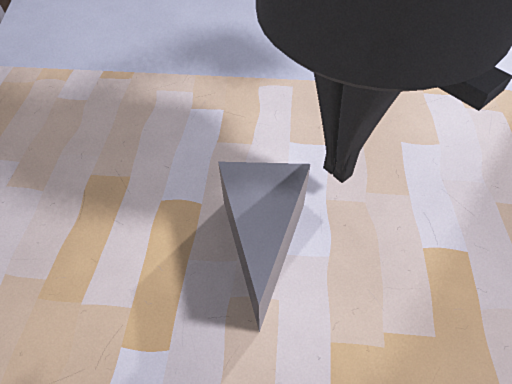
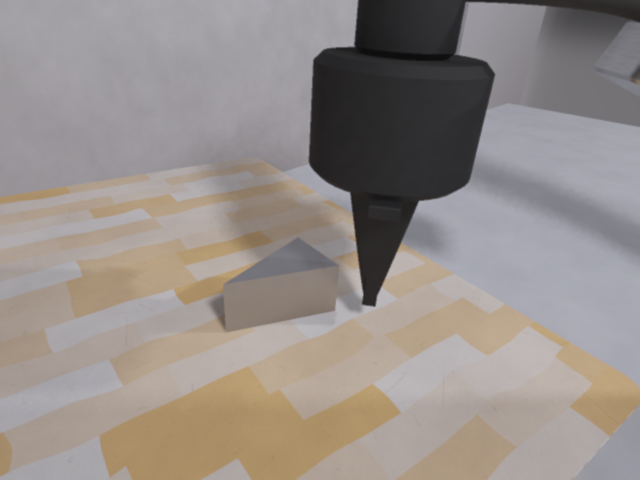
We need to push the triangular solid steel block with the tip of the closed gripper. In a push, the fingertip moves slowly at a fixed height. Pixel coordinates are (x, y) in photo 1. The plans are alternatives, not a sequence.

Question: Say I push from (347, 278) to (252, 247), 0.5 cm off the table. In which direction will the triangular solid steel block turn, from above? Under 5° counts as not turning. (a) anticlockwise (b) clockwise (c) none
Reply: b

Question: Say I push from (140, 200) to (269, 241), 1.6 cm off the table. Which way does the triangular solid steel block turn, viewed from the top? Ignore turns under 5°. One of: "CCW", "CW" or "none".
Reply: CCW

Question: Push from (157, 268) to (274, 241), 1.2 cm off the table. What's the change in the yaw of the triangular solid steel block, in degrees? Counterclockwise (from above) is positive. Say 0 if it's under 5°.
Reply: 35

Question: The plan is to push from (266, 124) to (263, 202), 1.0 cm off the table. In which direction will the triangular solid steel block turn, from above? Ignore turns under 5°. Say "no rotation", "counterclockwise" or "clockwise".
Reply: no rotation

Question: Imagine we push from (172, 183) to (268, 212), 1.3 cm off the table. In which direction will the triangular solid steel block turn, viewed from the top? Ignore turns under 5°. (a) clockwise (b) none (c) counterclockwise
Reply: a

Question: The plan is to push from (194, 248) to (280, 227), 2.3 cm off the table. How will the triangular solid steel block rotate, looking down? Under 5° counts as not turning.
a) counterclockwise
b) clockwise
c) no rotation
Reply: a

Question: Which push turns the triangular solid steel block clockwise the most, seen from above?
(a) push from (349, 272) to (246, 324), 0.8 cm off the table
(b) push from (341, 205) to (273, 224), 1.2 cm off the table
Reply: (a)

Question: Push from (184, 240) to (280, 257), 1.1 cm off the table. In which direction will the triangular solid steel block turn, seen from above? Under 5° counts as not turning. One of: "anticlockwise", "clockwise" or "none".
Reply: anticlockwise

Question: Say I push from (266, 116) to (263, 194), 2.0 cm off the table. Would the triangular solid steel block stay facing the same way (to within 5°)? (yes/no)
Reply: yes

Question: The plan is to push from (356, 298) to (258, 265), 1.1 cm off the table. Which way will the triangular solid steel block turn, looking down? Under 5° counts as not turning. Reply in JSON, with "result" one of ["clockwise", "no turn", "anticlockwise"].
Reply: {"result": "clockwise"}
